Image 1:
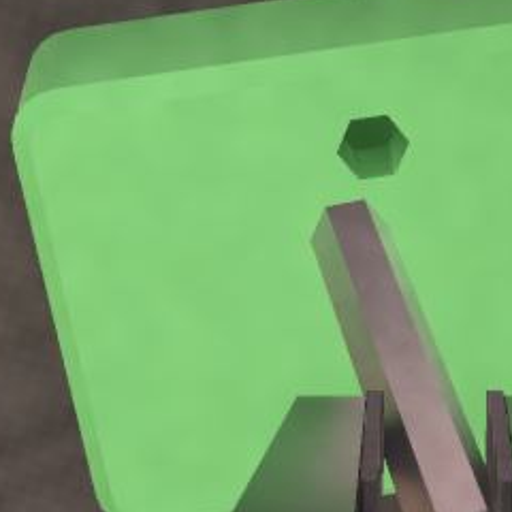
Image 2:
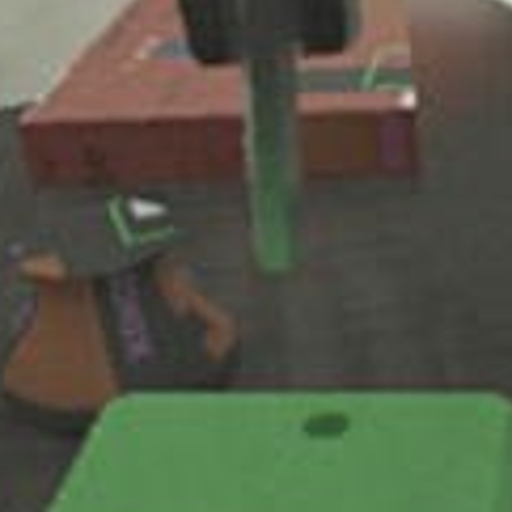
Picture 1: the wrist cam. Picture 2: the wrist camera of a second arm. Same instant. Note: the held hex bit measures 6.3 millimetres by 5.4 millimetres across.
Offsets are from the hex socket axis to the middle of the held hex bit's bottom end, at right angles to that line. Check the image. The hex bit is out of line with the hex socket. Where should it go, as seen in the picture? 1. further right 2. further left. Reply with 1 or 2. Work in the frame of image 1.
1
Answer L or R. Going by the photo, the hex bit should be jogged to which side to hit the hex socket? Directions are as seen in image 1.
R
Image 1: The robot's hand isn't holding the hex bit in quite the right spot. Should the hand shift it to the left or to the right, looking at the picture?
It should shift it to the right.
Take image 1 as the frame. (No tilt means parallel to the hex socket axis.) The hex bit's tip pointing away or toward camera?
toward
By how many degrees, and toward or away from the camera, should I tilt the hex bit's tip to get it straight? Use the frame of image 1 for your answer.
10 degrees, away from the camera.
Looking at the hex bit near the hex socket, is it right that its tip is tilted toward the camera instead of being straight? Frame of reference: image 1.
Yes
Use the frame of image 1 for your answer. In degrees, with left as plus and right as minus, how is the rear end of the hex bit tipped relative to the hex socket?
-6°
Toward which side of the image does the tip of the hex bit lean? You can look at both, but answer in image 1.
Left
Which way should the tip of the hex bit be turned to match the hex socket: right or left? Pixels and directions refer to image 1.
Right
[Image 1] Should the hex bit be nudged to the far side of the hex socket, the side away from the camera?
Yes
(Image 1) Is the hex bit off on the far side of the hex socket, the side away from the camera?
No
